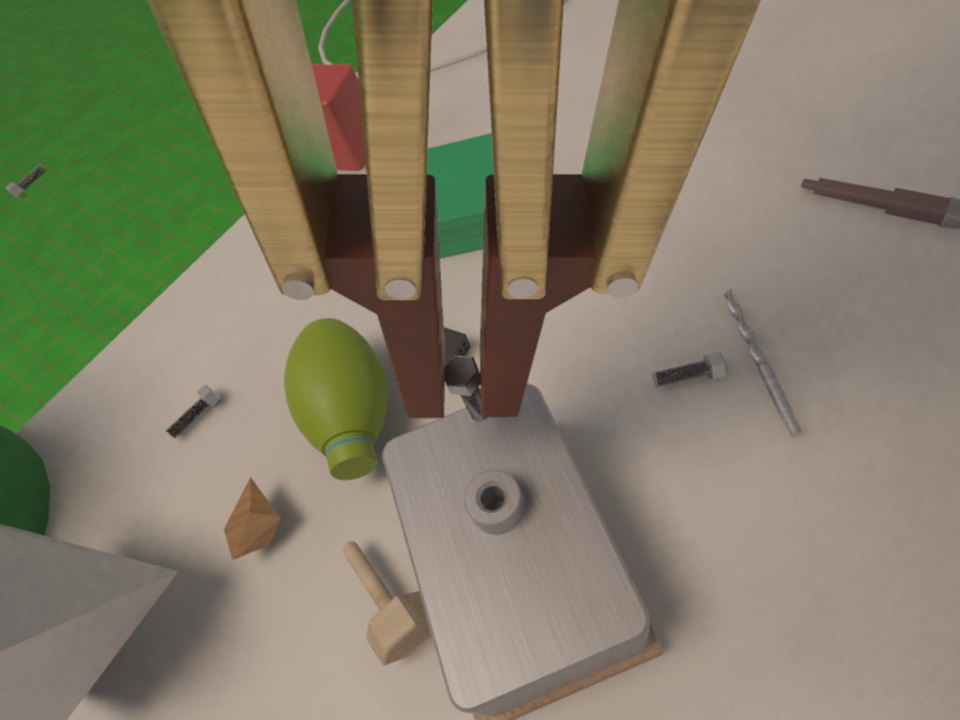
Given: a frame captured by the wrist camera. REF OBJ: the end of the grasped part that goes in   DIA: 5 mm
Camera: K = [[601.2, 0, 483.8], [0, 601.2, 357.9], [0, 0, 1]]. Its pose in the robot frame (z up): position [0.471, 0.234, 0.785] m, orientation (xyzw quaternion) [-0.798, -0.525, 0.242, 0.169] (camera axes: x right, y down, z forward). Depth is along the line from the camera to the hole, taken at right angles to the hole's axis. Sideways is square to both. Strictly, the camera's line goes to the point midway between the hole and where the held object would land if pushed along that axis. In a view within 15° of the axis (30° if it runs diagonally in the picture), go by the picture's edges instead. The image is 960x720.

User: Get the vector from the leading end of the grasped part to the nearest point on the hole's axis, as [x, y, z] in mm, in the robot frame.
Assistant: [20.0, -5.0, 0.0]

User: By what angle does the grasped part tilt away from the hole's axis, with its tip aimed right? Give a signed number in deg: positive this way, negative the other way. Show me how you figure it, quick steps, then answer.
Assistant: Tip at (480, 413)
20 mm back along its center line: (461, 373)
If it were straight, that would be at (461, 373)
The difference has a component of 0.0 px left
At about 4.51 px/mm, that's 0.0 / 4.51 = 0.0 mm
Its upper end leans asin(0.0 / 20) = 0° that way
=> 0

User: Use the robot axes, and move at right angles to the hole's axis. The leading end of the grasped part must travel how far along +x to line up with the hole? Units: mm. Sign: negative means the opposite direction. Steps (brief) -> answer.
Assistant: Move right ≈ -6.9 mm, along [-0.10, 1.00, 0.00]
Move farther from the camera ≈ -19.5 mm, along [-1.00, -0.10, 0.00]
x: -6.9 × -0.1 + -19.5 × -1.0 = 20.2 mm
=> 20.2

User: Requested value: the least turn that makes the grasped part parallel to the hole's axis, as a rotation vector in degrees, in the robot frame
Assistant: [0, 0, 0]

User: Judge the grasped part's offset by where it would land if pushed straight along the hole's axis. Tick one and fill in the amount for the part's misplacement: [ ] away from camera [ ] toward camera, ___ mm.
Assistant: Away from camera, 19.5 mm
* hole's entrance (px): (491, 496)
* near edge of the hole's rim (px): (497, 507)
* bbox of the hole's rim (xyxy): [479, 484, 504, 509]
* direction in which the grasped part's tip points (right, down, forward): [0.21, 0.52, 0.83]
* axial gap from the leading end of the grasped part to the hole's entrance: 2.9 mm
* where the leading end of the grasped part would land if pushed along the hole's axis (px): (482, 418)
